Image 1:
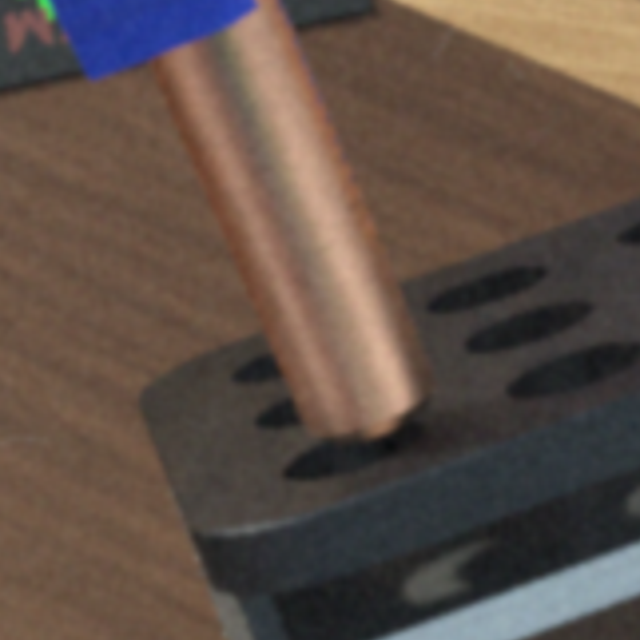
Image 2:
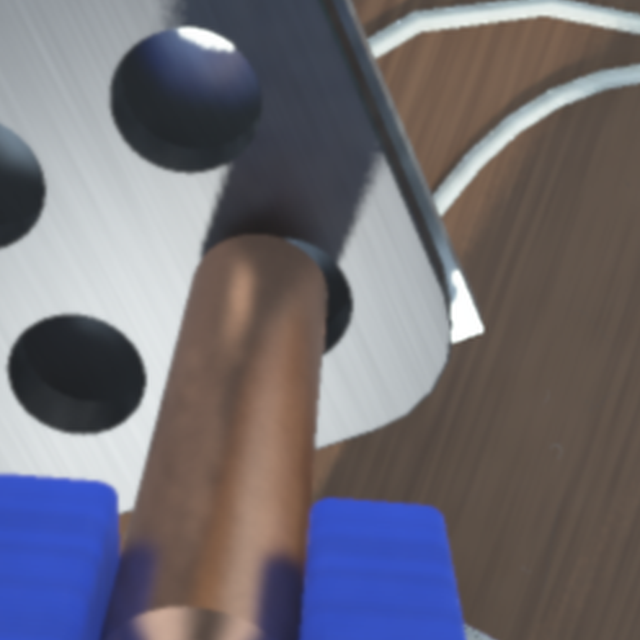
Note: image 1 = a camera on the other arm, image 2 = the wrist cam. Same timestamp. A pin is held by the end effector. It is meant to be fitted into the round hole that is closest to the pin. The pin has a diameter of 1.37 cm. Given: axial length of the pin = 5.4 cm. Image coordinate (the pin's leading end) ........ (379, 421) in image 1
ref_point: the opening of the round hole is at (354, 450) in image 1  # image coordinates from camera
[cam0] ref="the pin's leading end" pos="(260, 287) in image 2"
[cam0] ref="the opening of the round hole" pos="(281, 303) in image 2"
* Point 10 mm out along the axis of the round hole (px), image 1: (320, 356)
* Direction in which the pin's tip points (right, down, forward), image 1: [0.33, 0.87, 0.36]
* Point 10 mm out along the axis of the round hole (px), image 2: (273, 352)
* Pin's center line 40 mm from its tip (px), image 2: (214, 559)
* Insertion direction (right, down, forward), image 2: [0.03, -0.39, 0.92]
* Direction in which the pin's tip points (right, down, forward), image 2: [0.03, -0.44, 0.90]
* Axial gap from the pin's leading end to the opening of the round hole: 1.7 mm
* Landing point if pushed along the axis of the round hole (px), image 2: (261, 279)
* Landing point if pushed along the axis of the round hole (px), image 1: (384, 437)
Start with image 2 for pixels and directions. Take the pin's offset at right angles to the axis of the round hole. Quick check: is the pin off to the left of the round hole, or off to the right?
It's off to the left.
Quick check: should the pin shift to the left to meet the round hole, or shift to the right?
It should shift to the right.
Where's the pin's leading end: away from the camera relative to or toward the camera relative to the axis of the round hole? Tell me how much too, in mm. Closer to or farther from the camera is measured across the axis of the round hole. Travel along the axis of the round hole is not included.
Toward, 2.4 mm
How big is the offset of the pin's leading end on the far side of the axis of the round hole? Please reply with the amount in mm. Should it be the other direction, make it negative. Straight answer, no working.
-2.4
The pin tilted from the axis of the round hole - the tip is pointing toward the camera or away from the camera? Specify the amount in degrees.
Toward, 3°
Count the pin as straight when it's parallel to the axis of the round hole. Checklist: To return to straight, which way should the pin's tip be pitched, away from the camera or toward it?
The tip should be pitched 3° away from the camera.
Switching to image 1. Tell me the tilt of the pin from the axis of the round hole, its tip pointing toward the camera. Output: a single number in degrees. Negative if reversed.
+1
